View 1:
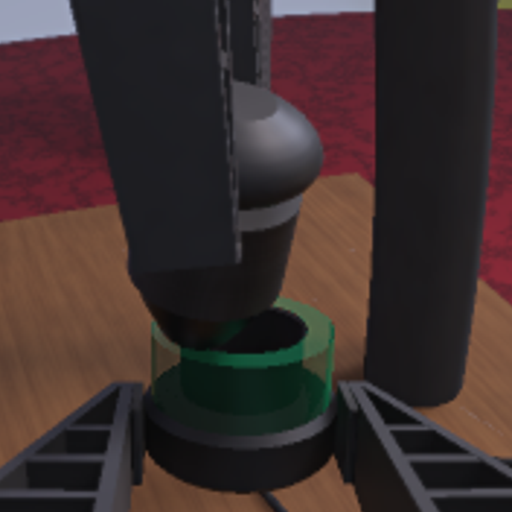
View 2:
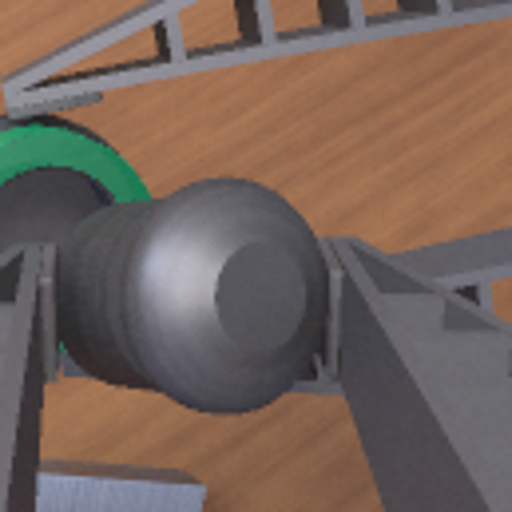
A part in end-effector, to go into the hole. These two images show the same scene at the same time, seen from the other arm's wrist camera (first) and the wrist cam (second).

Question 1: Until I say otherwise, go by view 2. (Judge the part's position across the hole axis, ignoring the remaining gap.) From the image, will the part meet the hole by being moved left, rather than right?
Yes
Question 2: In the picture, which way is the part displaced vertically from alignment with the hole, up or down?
Down
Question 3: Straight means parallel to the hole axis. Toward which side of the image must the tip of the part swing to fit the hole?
Right
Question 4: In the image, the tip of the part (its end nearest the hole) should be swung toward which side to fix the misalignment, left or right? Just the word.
right
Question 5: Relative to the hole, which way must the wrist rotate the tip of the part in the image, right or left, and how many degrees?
Right, 14 degrees
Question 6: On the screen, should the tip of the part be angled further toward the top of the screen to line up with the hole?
Yes
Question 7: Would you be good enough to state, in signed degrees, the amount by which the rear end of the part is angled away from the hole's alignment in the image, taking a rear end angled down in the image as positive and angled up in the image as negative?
-10°
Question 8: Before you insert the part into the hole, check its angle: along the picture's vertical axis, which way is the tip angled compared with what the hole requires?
Down
